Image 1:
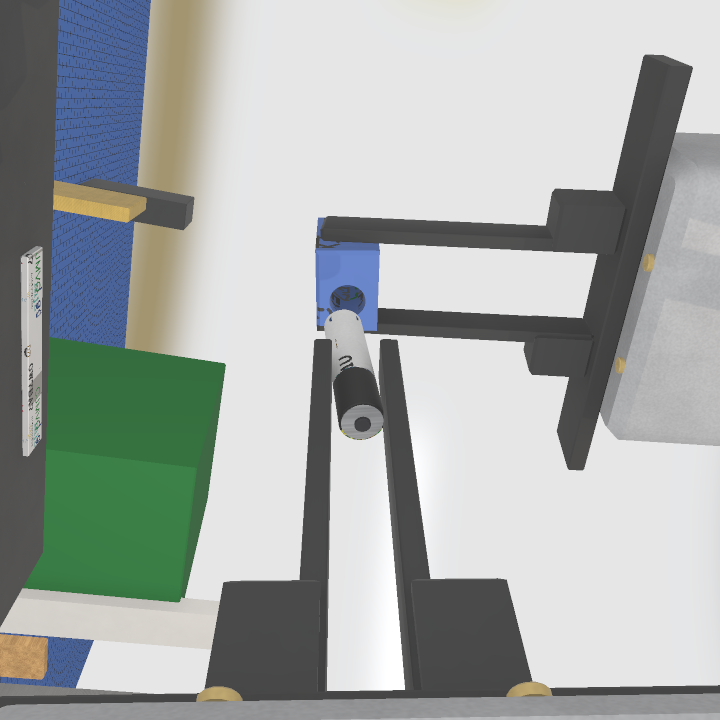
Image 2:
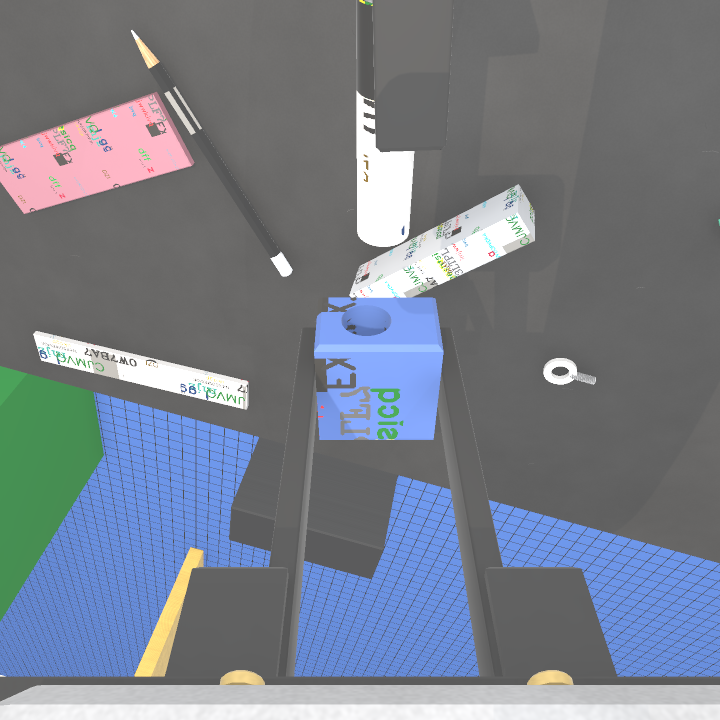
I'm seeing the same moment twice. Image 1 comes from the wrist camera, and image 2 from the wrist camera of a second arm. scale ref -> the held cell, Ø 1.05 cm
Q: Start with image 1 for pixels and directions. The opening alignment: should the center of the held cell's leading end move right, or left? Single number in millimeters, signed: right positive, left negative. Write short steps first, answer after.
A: Tip at [342, 325], opening at [347, 301]
Gap along the axis ≈ 21.2 mm
Pushed straight in, it lands at [342, 291]
Its miss has a component of 4.8 px left
Scale that way ≈ 3.25 px/mm
Offset = 4.8 / 3.25 = 1.5 mm
Answer: 1.5
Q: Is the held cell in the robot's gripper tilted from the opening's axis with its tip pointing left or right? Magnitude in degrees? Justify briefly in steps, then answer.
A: Tip at [342, 325]
30 mm back along its center line: [355, 386]
If it were straight, that would be at [343, 386]
The difference has a component of 11.8 px right
At about 4.18 px/mm, that's 11.8 / 4.18 = 2.8 mm
Its back end leans asin(2.8 / 30) = 5° that way, so its tip points left
Answer: 5° left
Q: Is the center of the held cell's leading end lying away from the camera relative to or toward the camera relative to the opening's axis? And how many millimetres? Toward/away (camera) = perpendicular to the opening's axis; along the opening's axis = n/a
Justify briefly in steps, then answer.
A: Image 1: tip at [342, 325], opening at [347, 301]
Image 2: tip at [383, 232], opening at [366, 320]
Let g be the gap along the axis, d the offset away from image 1's camera, and s the offset to the right in image 1
s ≈ -1.5 mm
In image 1 it looks 6.7 mm out along the axis: 0.45 g + 0.89 d + 0.01 s = 6.7
In image 2 it looks 17.7 mm out along the axis: 0.79 g - 0.02 d - 0.61 s = 17.7
Solving: g = 21.2 mm, d = -3.2 mm
Answer: 3.2 mm toward
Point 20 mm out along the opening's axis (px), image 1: [348, 333]
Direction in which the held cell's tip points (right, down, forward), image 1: [-0.12, -0.53, 0.84]
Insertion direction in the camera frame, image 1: [-0.03, -0.53, 0.85]
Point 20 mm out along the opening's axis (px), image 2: [366, 241]
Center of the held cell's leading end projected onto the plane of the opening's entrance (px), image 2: [380, 315]
